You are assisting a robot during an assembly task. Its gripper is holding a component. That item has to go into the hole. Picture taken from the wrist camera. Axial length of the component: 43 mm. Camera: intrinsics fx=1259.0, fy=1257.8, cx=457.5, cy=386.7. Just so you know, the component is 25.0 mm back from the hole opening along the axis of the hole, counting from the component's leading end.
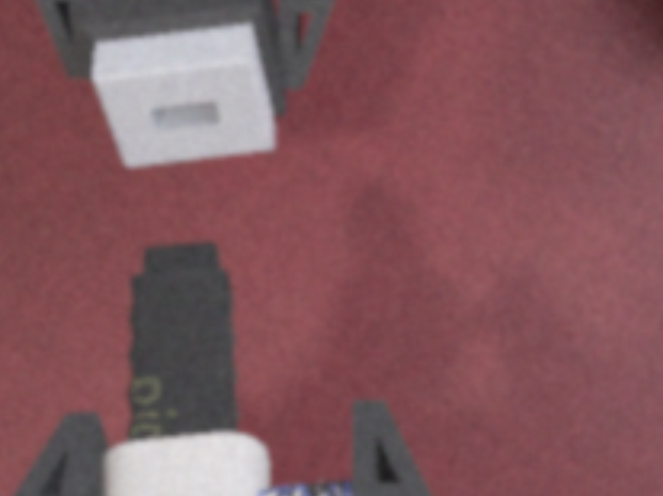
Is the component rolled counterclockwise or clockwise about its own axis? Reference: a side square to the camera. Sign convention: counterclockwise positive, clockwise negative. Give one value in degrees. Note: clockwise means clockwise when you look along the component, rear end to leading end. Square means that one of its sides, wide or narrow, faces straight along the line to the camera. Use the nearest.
+8
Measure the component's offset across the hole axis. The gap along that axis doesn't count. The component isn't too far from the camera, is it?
No, it isn't.
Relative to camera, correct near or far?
Far
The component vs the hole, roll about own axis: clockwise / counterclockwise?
clockwise
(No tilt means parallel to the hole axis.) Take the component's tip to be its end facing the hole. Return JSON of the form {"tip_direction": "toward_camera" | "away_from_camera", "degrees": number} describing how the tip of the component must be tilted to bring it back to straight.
{"tip_direction": "away_from_camera", "degrees": 2}
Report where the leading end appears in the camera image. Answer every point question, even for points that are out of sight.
(182, 253)
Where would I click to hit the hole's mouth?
(186, 116)
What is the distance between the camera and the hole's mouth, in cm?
15.7 cm
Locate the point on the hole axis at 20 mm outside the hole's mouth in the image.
(180, 234)
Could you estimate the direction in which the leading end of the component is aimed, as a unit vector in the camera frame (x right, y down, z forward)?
[-0.14, -0.80, 0.58]
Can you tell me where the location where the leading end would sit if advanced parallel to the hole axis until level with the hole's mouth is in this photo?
(188, 101)
